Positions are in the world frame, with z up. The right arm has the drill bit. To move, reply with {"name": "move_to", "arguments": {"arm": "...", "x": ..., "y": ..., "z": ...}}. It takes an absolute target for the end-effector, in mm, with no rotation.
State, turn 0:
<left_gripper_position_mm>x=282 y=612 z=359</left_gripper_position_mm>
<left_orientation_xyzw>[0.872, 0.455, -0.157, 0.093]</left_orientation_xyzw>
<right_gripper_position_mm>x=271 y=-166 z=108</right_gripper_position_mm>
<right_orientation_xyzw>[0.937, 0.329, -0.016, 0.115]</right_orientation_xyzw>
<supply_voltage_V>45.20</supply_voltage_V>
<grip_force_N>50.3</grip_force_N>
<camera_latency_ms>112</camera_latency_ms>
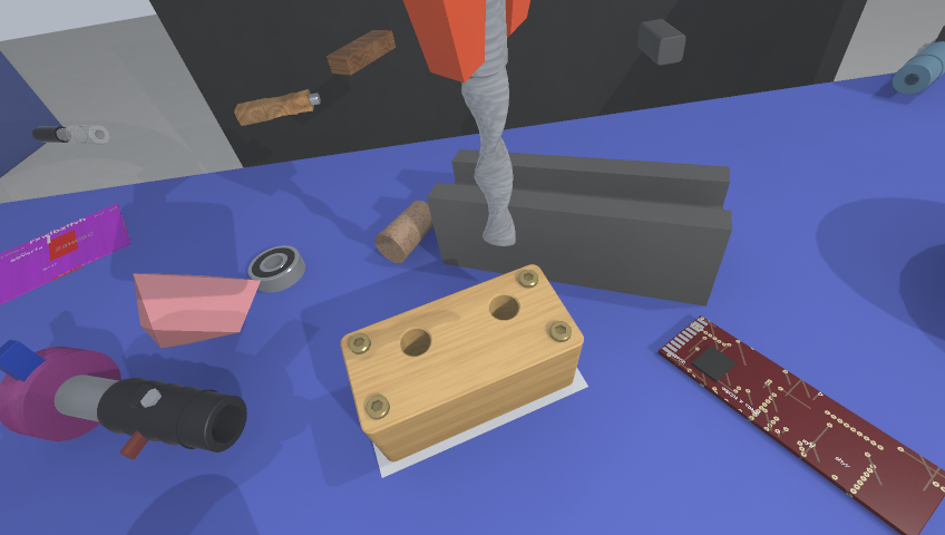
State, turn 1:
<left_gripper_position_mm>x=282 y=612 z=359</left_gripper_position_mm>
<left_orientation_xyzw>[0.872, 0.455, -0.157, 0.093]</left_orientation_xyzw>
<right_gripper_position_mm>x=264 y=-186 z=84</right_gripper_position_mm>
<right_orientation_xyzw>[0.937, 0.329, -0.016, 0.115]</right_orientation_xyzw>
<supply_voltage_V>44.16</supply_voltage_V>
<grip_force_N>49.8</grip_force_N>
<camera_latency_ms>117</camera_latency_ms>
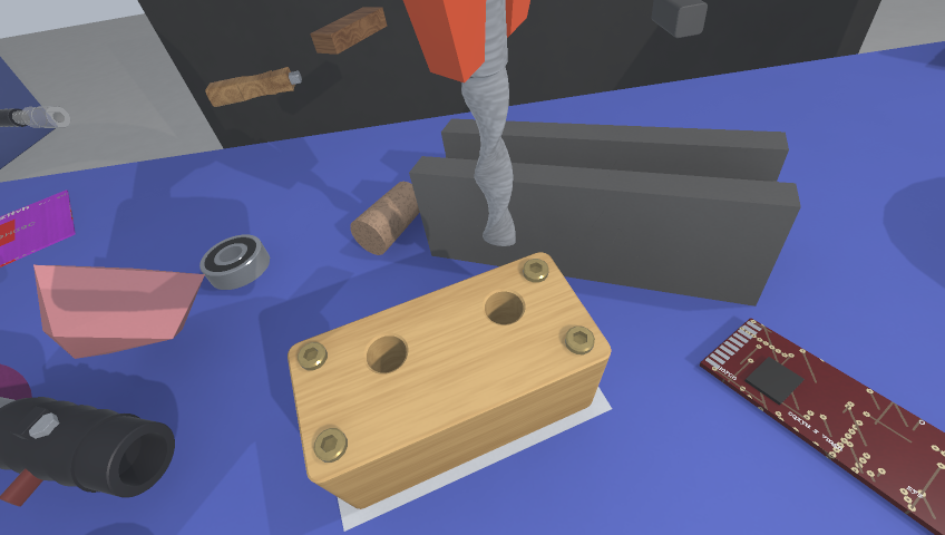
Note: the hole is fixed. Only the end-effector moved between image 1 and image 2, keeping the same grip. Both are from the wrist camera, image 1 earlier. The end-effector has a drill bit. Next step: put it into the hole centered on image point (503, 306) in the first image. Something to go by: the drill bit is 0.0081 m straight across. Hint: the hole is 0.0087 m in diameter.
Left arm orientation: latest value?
[0.872, 0.455, -0.157, 0.093]
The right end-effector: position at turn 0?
x=271 y=-166 z=108
